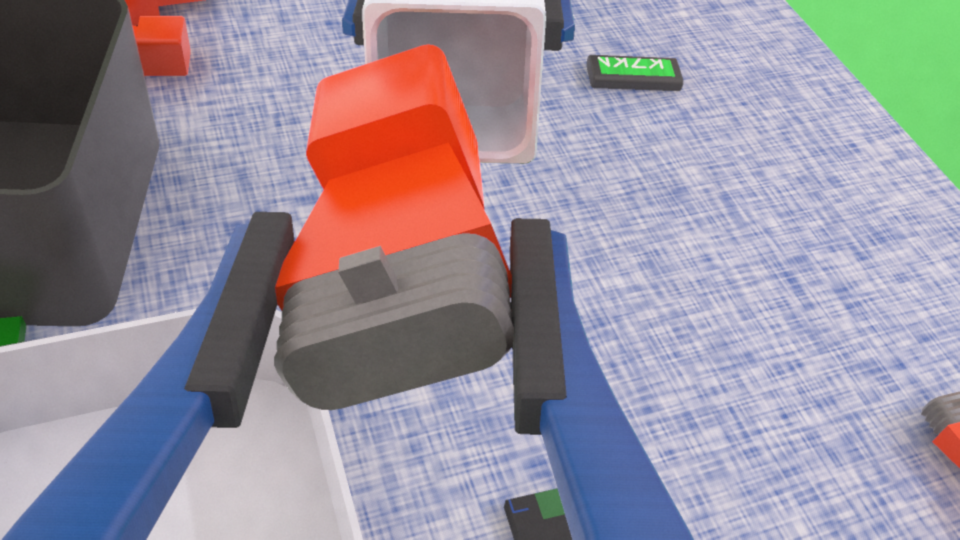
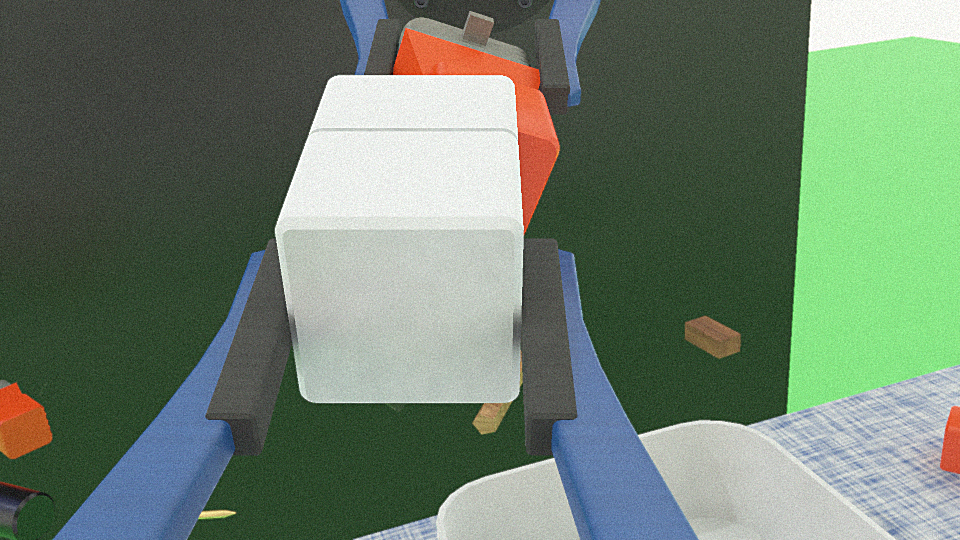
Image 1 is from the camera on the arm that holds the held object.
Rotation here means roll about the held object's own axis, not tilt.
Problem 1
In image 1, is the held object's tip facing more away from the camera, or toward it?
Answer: Away
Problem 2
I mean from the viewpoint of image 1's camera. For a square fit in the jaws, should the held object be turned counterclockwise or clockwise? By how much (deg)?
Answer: Clockwise, 19°
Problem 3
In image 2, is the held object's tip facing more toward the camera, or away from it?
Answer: Toward
